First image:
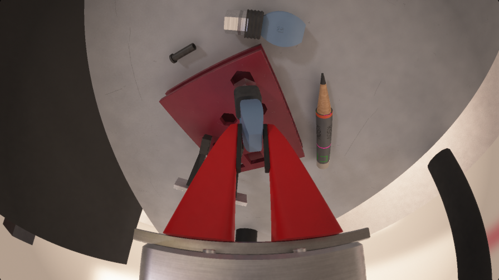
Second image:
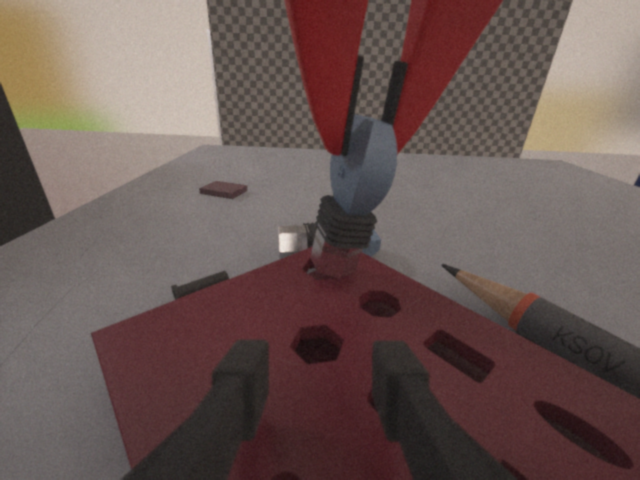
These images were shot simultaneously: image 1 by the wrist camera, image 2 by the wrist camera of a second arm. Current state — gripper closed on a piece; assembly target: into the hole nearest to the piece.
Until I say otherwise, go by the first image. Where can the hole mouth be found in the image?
(242, 81)

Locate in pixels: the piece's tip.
(244, 88)

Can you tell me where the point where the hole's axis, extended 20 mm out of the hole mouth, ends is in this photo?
(240, 92)

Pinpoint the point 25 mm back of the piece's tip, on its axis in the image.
(248, 105)

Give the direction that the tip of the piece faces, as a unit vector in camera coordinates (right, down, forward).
[-0.12, -0.74, 0.67]

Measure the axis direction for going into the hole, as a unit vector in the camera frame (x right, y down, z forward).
[0.06, -0.71, 0.70]

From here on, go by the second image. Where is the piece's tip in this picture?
(332, 265)

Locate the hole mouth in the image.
(324, 267)

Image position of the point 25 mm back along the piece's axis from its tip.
(346, 214)

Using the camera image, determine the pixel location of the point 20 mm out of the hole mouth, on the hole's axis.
(326, 229)

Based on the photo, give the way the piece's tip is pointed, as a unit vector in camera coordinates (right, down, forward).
[-0.21, 0.87, 0.45]

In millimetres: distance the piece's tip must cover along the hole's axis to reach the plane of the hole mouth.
4.0 mm

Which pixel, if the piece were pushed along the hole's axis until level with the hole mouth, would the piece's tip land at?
(331, 272)

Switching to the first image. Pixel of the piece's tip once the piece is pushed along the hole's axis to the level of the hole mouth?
(245, 86)

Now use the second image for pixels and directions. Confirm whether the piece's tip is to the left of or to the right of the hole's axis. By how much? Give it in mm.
3.6 mm right

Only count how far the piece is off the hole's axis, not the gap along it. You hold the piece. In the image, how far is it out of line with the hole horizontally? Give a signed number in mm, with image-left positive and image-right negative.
-3.6 mm

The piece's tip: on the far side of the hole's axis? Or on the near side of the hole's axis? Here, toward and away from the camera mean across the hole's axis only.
near side

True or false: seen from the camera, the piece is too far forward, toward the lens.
True

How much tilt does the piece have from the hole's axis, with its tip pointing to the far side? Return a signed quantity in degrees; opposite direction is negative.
-1

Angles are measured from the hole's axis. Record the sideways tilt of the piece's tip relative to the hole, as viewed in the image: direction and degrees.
Left, 10°

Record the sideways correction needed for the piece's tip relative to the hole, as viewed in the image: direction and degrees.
Right, 10°

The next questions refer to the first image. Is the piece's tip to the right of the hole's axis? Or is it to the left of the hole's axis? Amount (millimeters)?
2.9 mm right

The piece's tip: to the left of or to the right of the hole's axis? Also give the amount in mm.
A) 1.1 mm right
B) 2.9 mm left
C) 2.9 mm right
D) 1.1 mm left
C

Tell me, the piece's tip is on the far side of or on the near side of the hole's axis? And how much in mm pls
4.4 mm to the far side
